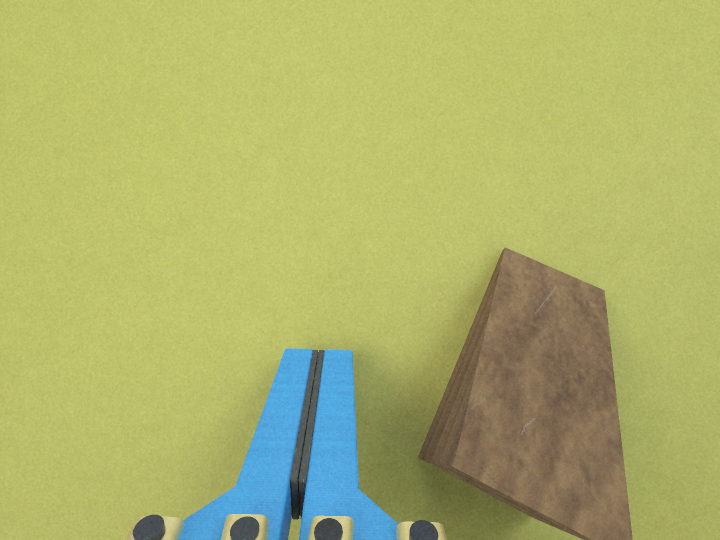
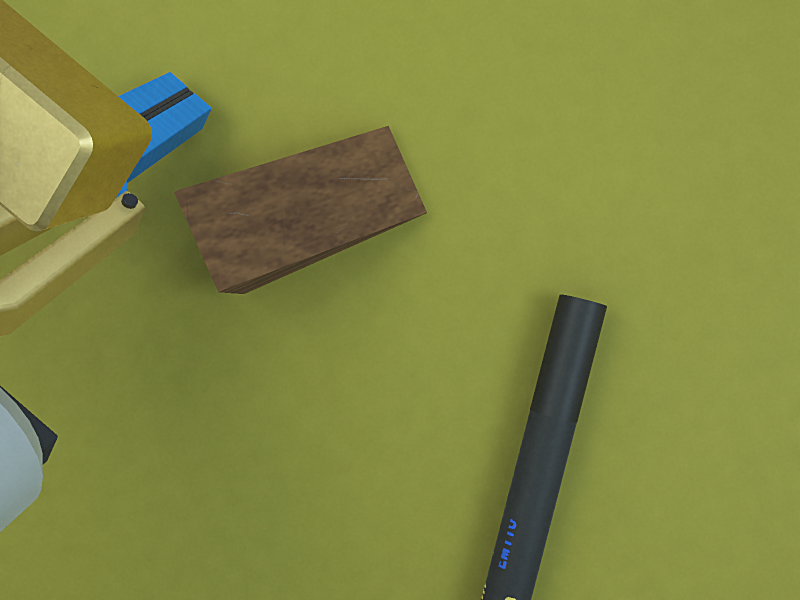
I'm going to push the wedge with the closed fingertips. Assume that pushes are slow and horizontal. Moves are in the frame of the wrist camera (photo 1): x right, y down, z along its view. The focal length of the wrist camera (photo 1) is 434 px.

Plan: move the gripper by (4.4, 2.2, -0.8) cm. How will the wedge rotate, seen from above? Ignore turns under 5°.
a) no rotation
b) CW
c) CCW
c
